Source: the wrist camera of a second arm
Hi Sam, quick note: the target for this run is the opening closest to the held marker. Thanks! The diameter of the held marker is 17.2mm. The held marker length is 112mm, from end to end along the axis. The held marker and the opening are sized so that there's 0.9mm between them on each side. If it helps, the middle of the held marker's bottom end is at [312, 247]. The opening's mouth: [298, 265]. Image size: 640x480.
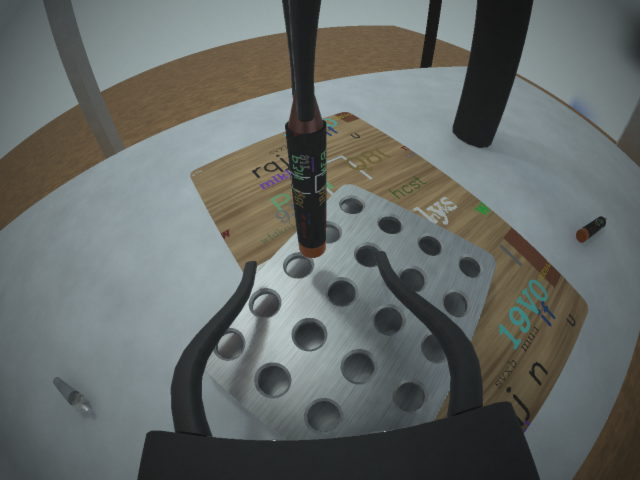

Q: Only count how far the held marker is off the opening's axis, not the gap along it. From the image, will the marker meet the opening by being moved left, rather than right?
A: Yes

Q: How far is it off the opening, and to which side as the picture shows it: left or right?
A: 10.5 mm to the right

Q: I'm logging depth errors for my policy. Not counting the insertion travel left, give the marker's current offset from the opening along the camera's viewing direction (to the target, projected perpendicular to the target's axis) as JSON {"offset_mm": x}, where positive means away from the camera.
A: {"offset_mm": -4.6}

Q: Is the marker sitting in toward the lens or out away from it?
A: in
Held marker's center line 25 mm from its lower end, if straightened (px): [311, 221]

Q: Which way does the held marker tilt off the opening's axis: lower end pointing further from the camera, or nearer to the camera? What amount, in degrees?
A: 0°

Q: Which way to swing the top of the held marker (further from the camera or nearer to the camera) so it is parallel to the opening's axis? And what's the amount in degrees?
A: 0°
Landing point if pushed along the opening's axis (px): [313, 269]
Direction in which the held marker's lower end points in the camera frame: [0.01, 0.61, 0.79]
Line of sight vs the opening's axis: 33°
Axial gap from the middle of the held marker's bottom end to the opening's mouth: 25.9 mm
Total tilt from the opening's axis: 0°
